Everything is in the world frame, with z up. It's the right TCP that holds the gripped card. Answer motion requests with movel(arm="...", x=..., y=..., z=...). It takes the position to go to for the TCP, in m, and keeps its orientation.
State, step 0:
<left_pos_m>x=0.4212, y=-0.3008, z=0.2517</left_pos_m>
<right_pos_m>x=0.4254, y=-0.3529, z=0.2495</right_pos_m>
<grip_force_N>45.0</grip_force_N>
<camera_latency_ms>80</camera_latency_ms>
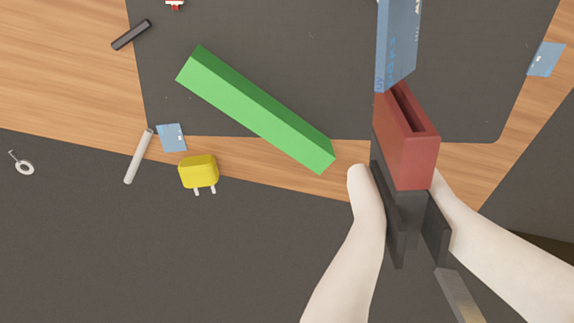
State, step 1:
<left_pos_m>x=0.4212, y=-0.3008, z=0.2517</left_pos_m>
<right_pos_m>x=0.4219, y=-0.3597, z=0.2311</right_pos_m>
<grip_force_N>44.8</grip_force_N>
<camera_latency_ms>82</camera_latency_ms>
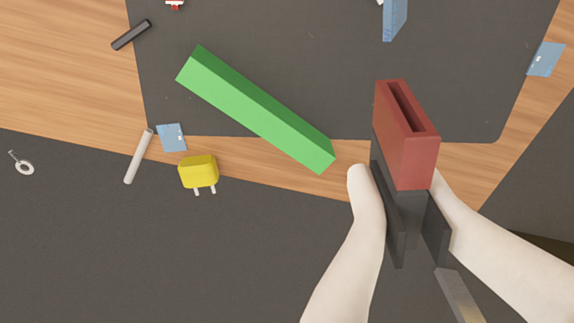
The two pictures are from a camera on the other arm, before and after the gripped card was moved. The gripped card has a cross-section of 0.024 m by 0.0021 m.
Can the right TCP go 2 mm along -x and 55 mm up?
movel(arm="right", x=0.4199, y=-0.3597, z=0.2861)
